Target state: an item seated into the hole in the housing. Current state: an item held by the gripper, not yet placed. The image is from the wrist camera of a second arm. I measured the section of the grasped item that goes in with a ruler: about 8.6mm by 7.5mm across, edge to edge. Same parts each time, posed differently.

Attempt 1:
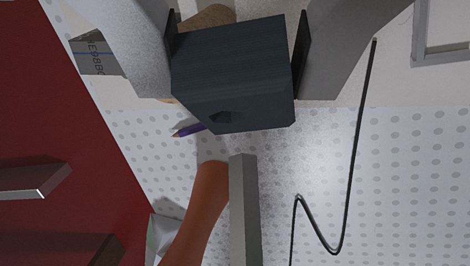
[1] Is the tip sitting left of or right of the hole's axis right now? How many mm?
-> Right, 3.5 mm

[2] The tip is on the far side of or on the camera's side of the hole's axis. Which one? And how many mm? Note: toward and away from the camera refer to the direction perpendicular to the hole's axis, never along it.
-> Far side, 12.2 mm

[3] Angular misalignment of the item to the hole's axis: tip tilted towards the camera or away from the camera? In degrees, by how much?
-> Away, 6°

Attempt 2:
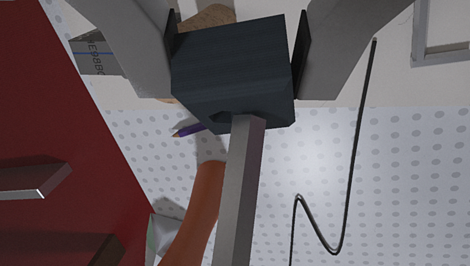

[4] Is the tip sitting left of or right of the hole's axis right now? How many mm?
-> Right, 5.2 mm

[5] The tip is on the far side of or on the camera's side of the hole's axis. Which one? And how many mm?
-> Camera's side, 1.0 mm

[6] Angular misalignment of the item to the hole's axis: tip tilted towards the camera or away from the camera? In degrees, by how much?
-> Towards, 2°

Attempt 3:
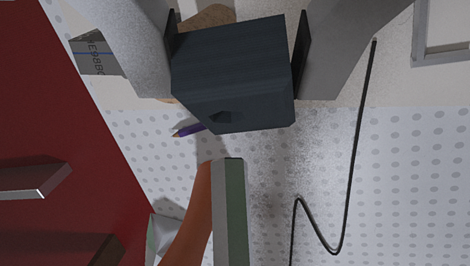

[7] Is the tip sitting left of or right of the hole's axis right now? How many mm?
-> 0.0 mm

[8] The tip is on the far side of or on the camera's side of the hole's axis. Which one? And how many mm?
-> 0.0 mm

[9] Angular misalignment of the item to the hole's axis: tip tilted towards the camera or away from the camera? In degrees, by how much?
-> 0°

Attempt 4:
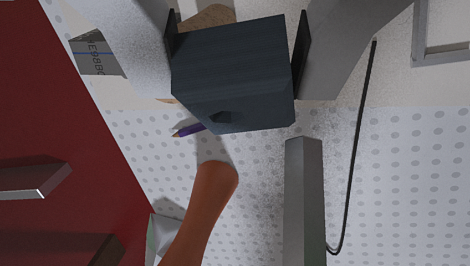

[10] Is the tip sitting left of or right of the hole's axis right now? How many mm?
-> Right, 16.5 mm

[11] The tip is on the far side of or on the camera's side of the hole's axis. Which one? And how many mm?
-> Camera's side, 3.3 mm

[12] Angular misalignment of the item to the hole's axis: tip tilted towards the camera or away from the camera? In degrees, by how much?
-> Away, 9°

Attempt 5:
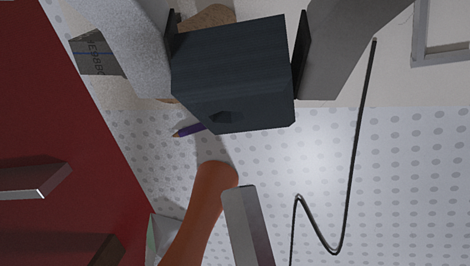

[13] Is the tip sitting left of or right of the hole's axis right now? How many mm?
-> Right, 1.5 mm

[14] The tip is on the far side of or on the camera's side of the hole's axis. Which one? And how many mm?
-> Camera's side, 0.4 mm

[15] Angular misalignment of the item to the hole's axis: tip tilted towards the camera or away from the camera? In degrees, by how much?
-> Away, 2°

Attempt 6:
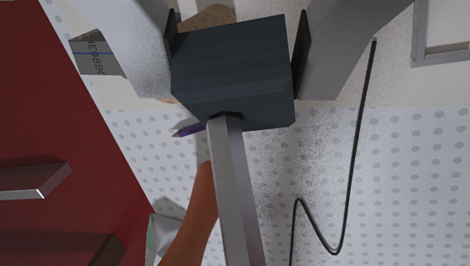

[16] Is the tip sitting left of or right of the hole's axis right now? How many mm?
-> Left, 1.2 mm

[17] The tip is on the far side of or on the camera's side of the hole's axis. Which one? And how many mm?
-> Far side, 0.5 mm

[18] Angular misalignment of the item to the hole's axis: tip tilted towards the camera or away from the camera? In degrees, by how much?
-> Away, 2°

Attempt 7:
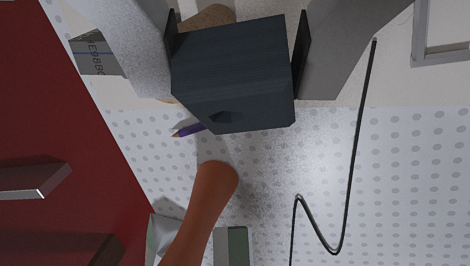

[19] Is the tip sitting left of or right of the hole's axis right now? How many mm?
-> 0.0 mm

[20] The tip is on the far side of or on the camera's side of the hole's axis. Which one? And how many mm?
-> 0.0 mm

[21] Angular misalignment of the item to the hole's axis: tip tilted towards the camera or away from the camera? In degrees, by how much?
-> 0°

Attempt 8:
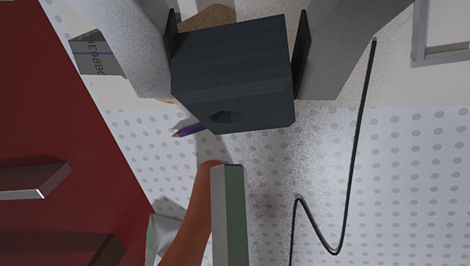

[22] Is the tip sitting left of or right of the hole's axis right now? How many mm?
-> Left, 0.2 mm

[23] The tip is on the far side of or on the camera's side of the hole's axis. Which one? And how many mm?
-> 0.0 mm

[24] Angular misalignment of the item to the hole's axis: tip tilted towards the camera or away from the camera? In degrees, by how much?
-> 0°
